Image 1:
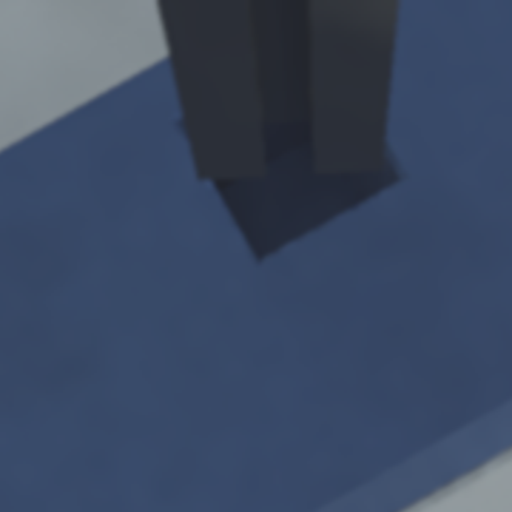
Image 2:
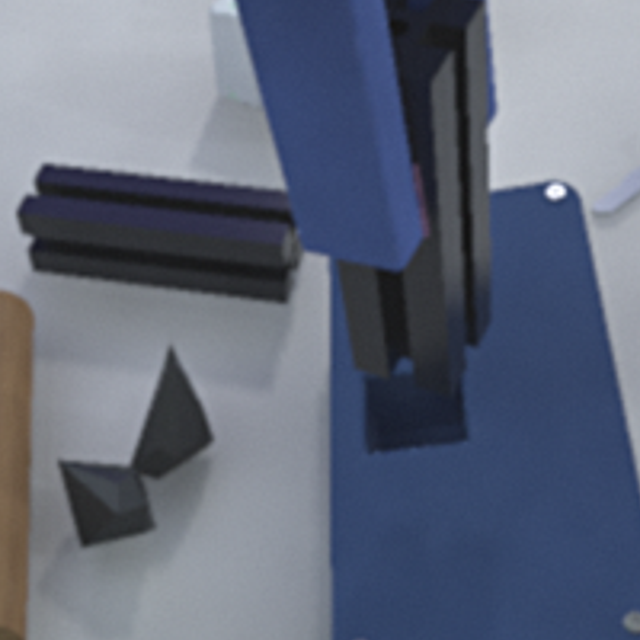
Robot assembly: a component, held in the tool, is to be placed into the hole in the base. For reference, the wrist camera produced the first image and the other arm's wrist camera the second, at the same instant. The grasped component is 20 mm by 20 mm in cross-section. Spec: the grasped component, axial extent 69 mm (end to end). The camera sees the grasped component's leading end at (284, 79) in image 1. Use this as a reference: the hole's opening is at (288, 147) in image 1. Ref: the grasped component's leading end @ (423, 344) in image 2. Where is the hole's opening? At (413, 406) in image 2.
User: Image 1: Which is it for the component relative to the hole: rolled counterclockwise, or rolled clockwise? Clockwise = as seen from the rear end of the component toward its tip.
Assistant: clockwise
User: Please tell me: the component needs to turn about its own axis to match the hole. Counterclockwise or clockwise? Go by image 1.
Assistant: counterclockwise
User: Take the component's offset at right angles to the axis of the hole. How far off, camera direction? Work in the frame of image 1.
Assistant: 5 mm too close to the camera.
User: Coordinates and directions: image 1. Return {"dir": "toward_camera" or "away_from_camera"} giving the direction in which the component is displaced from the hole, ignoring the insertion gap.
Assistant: {"dir": "toward_camera"}
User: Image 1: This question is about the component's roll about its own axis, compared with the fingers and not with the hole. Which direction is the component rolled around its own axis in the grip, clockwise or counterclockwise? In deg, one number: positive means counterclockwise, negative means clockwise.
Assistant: 0
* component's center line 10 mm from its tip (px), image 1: (281, 20)
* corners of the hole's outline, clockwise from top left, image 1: (175, 117), (318, 35), (401, 176), (257, 258)
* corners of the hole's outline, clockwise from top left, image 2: (363, 376), (460, 362), (467, 439), (365, 452)
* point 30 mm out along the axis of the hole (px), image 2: (391, 304)
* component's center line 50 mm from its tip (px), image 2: (404, 134)
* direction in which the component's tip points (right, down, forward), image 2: [0.13, 0.56, 0.81]
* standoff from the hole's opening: 20 mm
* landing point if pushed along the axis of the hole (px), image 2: (436, 412)
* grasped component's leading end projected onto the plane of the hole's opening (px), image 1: (290, 187)
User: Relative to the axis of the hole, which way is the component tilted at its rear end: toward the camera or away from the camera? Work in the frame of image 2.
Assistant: toward
